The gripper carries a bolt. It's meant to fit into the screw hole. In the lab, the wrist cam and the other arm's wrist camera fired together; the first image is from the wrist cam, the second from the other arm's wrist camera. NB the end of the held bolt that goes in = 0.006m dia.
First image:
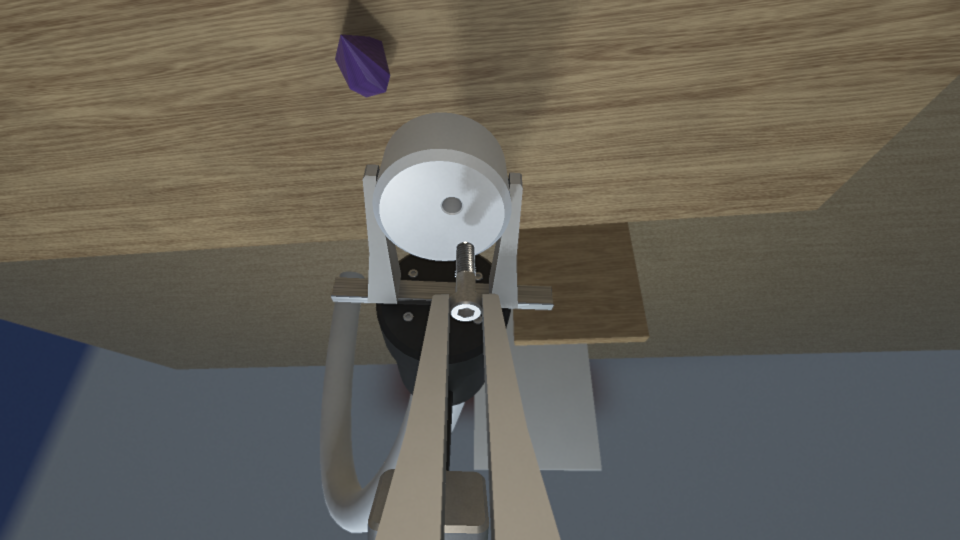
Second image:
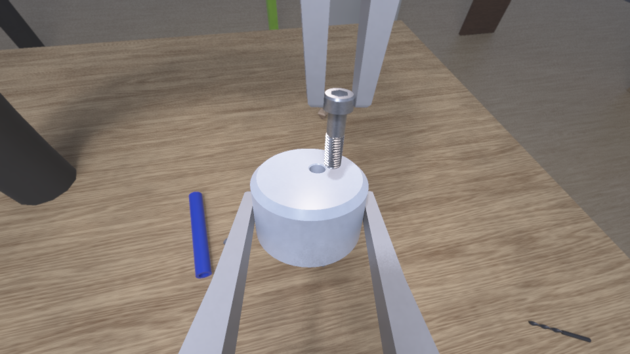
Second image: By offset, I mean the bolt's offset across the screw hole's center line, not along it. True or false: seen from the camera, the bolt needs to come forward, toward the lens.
False
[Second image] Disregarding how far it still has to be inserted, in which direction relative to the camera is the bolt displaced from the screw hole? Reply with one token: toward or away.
toward
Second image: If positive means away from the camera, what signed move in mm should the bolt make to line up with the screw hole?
+10 mm
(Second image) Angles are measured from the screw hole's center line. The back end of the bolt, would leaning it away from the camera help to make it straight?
Yes
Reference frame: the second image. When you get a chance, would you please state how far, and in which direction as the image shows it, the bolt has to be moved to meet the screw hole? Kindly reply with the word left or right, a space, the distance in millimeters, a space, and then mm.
left 5 mm
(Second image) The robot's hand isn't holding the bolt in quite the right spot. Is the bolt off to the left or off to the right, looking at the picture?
It's off to the right.
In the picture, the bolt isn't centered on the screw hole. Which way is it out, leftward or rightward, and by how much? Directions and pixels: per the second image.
Rightward, 5 mm
